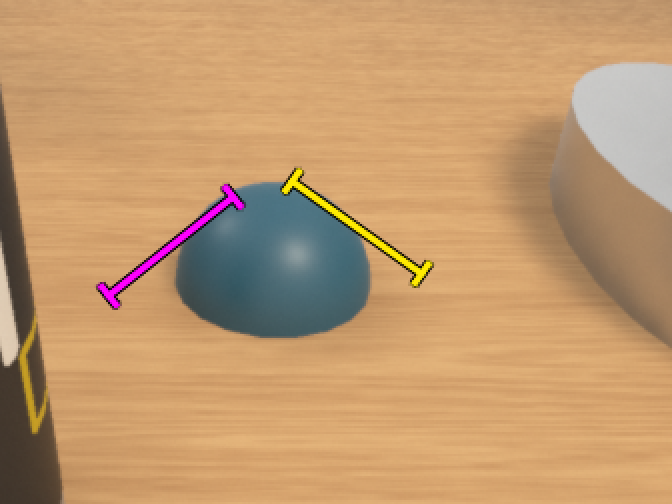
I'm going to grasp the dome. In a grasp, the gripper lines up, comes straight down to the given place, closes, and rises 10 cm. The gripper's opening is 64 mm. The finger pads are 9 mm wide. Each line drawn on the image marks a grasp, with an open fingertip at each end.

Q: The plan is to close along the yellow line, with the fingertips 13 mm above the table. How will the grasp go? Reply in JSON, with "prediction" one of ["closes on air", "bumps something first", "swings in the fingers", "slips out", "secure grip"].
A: {"prediction": "slips out"}
